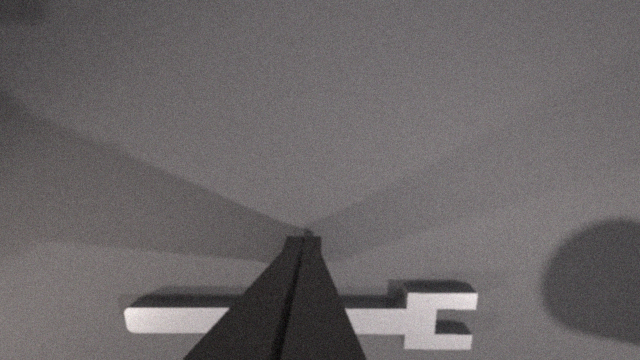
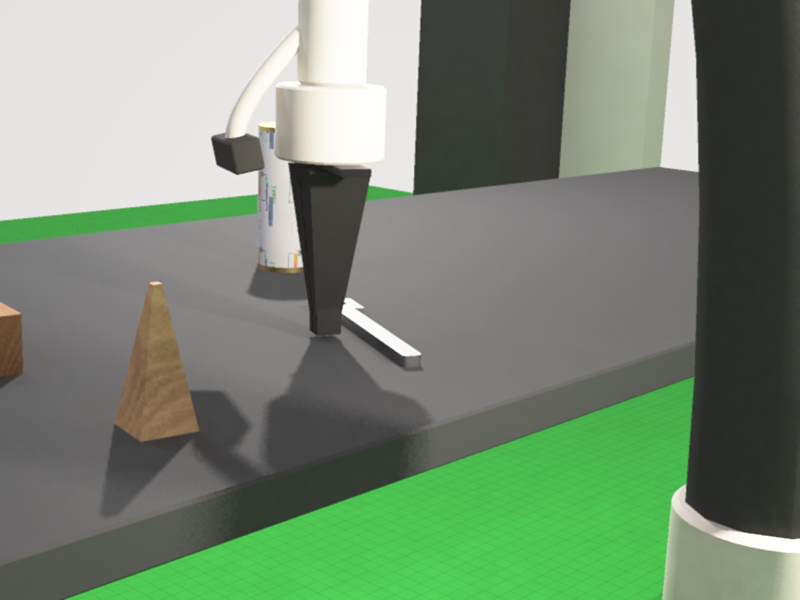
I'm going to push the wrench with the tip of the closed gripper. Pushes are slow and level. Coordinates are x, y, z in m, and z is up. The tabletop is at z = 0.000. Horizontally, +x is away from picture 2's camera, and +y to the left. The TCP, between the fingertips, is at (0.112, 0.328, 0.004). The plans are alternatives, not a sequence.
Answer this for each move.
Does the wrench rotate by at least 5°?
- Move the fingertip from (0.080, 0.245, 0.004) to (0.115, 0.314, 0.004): Yes
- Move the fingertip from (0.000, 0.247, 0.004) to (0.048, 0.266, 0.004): No
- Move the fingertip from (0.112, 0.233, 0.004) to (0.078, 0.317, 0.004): Yes
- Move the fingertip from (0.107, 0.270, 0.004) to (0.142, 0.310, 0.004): No
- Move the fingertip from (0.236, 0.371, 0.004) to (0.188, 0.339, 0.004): No
